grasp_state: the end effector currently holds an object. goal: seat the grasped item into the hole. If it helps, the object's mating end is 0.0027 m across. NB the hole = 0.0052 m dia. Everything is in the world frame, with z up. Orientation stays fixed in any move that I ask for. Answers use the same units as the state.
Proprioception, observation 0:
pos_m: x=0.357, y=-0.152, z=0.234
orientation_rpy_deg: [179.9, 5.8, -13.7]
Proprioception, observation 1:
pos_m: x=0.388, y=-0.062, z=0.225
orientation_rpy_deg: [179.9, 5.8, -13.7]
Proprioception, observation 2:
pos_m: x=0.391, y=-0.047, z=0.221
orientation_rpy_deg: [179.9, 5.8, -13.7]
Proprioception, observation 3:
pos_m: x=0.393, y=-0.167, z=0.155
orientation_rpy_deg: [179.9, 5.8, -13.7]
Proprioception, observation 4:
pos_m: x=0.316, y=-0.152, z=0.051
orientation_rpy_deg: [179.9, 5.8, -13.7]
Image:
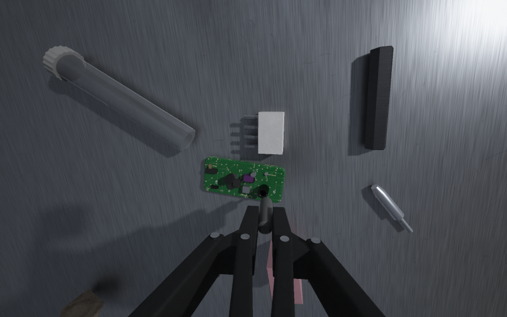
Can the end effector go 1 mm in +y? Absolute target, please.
x=0.316, y=-0.151, z=0.051
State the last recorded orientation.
[179.9, 5.8, -13.7]
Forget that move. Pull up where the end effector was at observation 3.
x=0.393, y=-0.167, z=0.155
